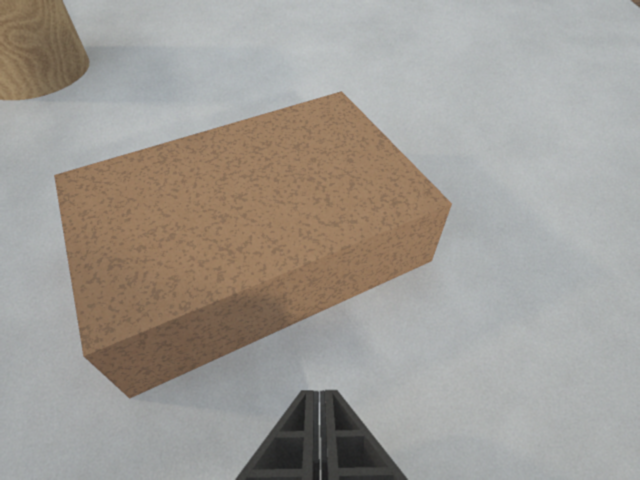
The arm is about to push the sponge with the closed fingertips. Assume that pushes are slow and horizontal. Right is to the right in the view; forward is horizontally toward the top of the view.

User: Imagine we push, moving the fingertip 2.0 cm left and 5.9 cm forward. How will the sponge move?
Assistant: It slides along with almost no turn.

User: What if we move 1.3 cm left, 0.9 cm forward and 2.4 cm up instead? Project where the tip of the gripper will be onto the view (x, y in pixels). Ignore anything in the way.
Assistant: (257, 345)

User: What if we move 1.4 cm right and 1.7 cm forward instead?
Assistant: (371, 354)

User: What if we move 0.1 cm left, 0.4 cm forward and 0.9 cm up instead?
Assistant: (315, 390)

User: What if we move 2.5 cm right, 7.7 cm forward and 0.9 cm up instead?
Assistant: (391, 176)
